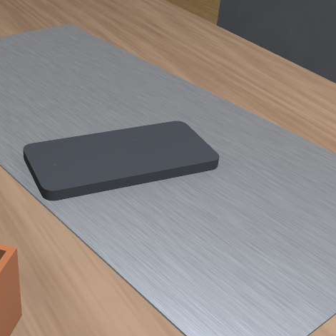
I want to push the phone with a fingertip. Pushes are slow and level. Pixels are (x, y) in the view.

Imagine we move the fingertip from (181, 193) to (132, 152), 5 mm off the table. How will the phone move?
It slides, and turns counterclockwise by about 25° (seen from above).
